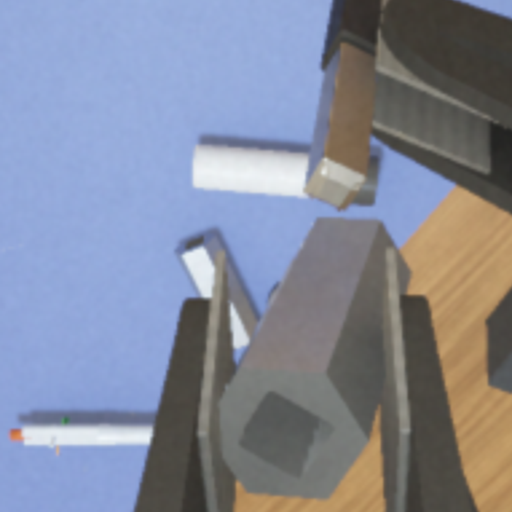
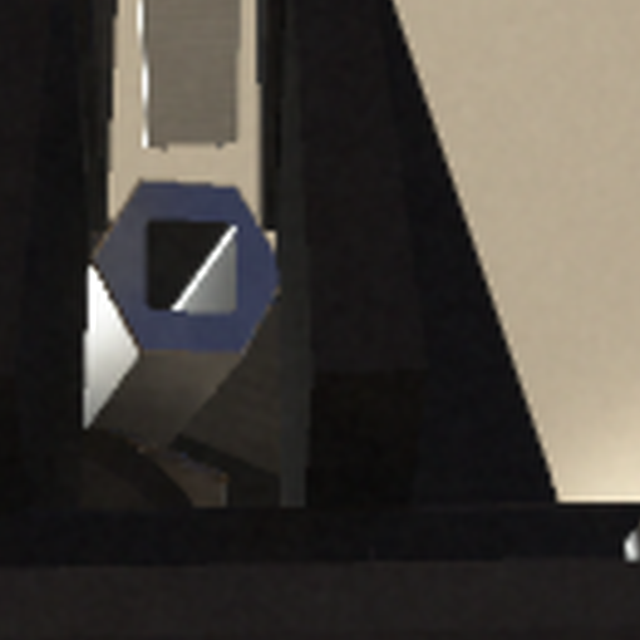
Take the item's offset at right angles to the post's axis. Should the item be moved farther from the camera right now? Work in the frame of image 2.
Yes
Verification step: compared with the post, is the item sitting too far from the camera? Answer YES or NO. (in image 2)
NO
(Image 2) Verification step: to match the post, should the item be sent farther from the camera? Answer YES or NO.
YES
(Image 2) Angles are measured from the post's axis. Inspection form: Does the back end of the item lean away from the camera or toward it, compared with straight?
The back end leans 12° away from the camera.
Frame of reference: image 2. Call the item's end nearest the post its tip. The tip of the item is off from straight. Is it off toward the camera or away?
toward
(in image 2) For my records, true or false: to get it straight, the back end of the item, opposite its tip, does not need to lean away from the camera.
True
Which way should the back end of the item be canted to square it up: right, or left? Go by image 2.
It should be canted right.
